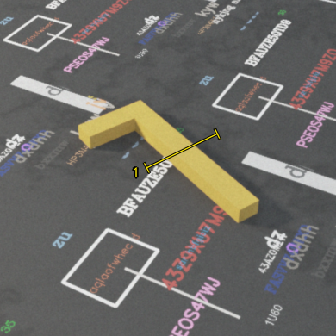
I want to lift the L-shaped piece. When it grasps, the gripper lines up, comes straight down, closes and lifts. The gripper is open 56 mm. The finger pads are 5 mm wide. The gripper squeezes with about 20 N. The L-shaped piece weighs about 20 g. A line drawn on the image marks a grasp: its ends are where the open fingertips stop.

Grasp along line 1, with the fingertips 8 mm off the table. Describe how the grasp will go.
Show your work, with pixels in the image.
Open fingertips: (146, 167) and (217, 133)
Way in: clear.
The fingers overlap it by 3 mm from their tips.
Width at the pads: 14 mm
Once gripped, the pads press on it head-on.
Weight: about 20 g
Center of mass: (167, 149), 10 mm horizontally from the middle of where it's gripped
The pads can hold that.
Answer: It's held firmly, and lifts cleanly.
